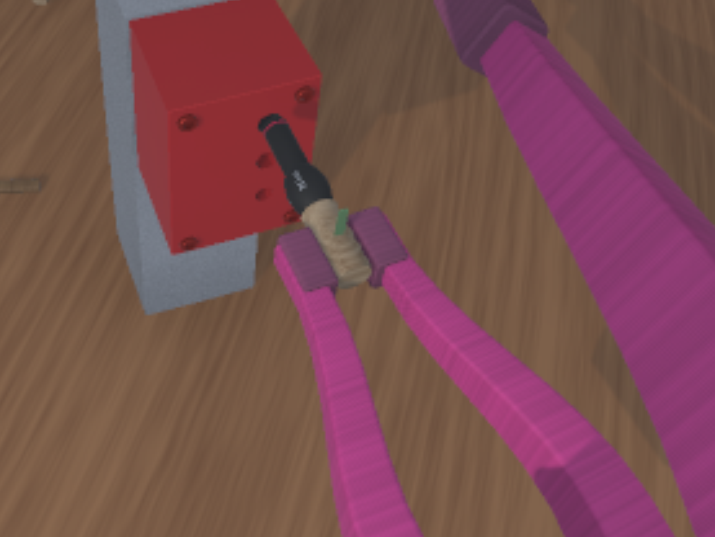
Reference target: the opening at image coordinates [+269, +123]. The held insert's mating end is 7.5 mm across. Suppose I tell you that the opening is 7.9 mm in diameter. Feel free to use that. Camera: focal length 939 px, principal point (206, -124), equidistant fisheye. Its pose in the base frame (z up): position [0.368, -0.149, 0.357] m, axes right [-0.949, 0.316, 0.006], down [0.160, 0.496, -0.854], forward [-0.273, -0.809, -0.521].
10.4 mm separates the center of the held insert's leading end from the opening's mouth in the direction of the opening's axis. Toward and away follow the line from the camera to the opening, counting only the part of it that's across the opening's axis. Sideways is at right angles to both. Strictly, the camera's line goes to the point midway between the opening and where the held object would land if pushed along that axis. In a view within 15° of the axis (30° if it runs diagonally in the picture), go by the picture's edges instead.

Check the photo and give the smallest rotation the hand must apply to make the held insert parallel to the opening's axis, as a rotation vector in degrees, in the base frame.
[0, 0, 1]

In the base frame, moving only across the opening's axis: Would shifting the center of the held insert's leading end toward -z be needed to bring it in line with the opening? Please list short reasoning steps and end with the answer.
Move to the right ≈ -0.7 mm, along [-0.93, 0.00, 0.37]
Move further from the camera ≈ 11.0 mm, along [-0.37, 0.00, -0.93]
z: -0.7 × 0.37 + 11.0 × -0.93 = -10.5 mm
=> Yes

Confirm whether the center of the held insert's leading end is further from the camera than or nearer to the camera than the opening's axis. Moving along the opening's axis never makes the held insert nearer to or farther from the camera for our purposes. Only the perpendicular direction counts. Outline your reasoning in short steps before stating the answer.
Leading end at (274, 125), opening at (269, 123)
Gap along the axis ≈ 10.4 mm
Pushed straight in, it lands at (260, 101)
Its miss has a component of 24.0 px nearer to the camera
Scale that way ≈ 2.18 px/mm
Offset = 24.0 / 2.18 = 11.0 mm
=> Nearer

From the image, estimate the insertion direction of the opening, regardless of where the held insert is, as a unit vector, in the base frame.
[0.00, -1.00, 0.00]

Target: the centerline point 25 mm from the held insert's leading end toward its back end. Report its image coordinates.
(308, 190)

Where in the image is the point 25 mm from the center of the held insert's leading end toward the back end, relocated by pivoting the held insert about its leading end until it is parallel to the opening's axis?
(308, 190)
